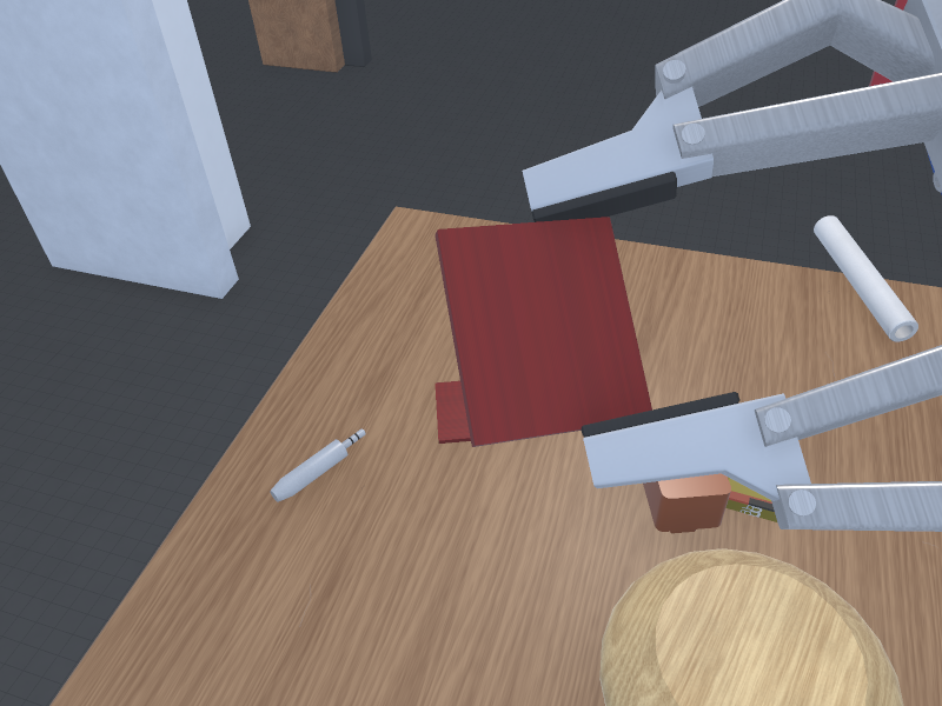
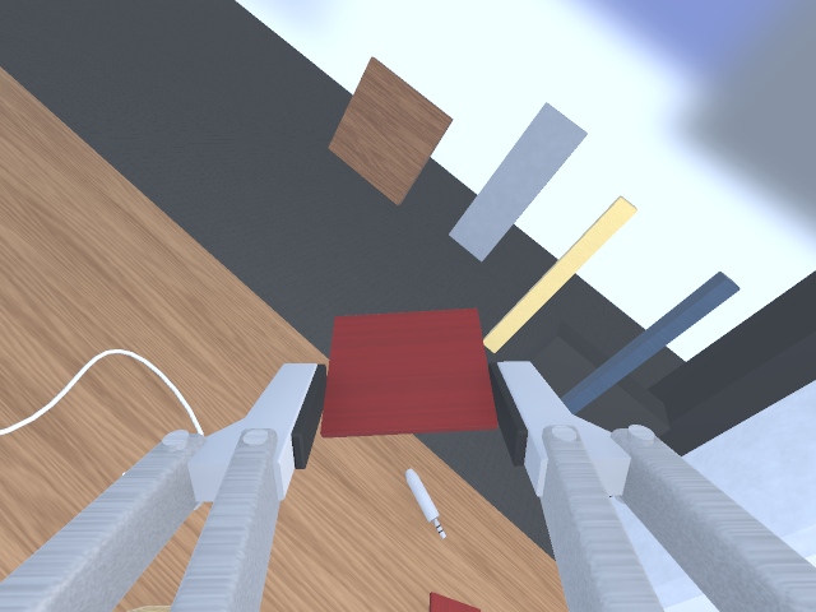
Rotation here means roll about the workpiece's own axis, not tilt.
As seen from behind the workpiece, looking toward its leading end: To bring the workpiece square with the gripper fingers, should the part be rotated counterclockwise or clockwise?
Clockwise
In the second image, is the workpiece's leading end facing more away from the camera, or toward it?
Away
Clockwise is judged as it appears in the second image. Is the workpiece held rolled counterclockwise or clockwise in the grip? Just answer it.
Counterclockwise
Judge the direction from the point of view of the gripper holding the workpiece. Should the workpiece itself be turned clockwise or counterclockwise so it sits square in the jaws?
Clockwise
